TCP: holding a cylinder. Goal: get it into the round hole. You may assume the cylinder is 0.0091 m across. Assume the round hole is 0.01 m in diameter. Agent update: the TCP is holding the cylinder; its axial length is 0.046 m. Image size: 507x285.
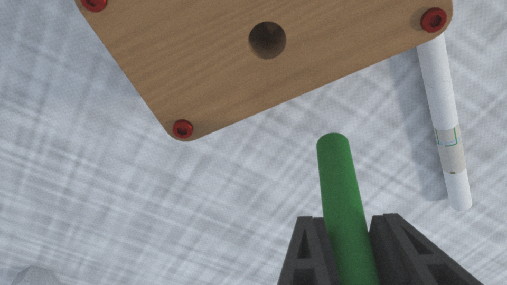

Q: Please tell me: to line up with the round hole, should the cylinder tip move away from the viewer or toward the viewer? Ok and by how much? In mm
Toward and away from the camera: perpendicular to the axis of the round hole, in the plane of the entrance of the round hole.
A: toward, 31.8 mm
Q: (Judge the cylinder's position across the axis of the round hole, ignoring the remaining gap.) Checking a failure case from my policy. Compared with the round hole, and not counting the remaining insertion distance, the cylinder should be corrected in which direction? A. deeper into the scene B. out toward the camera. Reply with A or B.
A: B
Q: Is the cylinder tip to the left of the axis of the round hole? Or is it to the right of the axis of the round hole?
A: right
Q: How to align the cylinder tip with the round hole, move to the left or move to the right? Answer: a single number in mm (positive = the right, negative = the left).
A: -8.7
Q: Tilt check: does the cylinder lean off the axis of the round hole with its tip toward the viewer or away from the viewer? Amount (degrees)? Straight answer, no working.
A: toward, 2.8°
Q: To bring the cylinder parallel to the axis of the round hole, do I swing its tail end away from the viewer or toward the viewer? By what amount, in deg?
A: toward, 2.8°
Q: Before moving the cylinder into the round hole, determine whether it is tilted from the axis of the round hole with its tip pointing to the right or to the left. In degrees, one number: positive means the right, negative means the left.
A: 6.7
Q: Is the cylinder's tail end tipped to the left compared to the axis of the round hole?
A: yes
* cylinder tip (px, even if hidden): (332, 144)
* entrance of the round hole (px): (267, 40)
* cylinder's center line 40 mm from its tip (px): (352, 271)
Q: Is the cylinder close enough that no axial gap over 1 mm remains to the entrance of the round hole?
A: no
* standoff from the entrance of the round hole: 7.9 mm
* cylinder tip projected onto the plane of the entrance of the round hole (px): (327, 129)
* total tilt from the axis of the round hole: 7.2°
